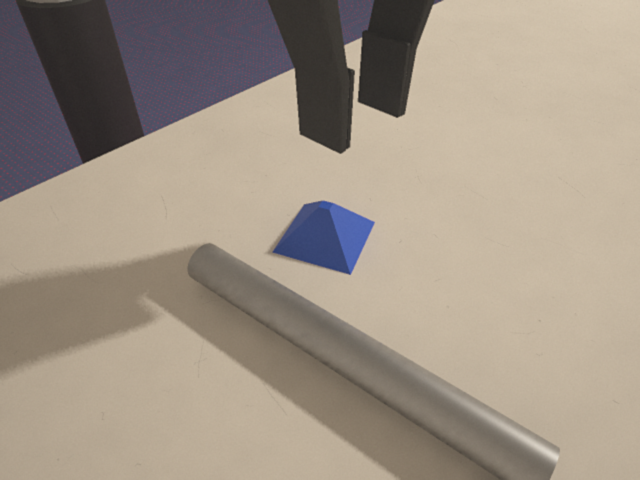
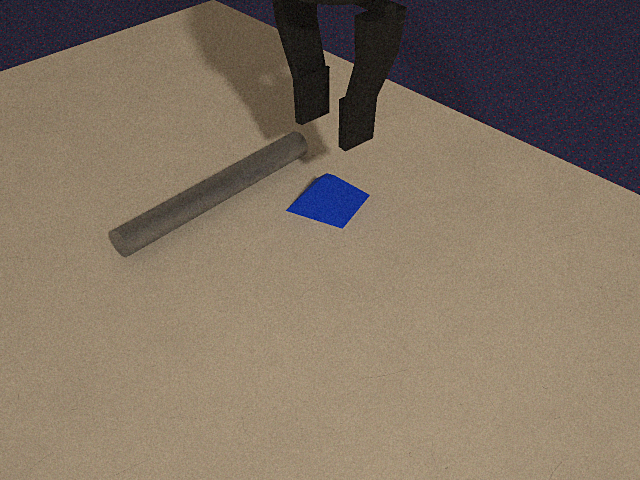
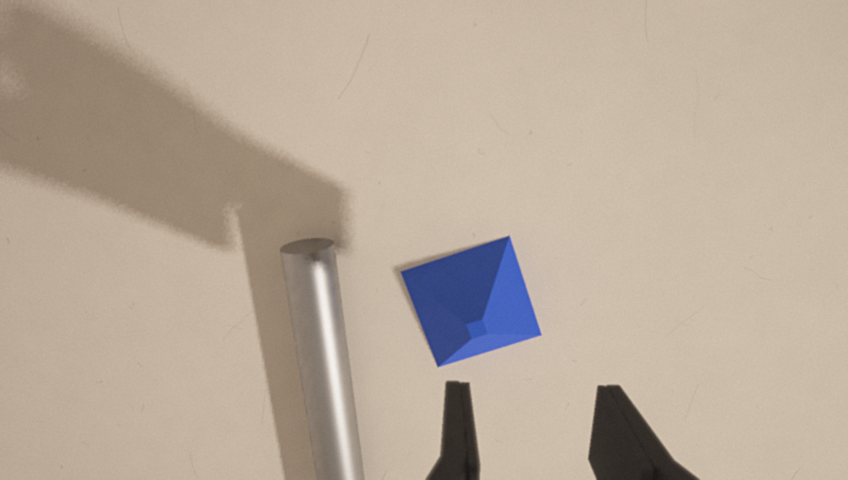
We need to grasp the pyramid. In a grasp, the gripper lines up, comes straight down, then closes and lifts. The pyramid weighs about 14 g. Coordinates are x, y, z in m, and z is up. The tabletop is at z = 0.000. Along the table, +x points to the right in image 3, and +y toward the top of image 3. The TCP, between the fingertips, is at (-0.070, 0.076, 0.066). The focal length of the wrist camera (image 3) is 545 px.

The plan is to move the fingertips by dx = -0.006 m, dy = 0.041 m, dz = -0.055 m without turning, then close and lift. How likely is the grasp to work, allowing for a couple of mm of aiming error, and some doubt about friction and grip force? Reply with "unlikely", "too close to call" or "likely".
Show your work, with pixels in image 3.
Open fingertips: (442, 221) and (540, 224)
Their height above the table: 0.010 m
Way in: clear.
Between the pads: nothing. They close 0.006 m short of it.
Answer: unlikely
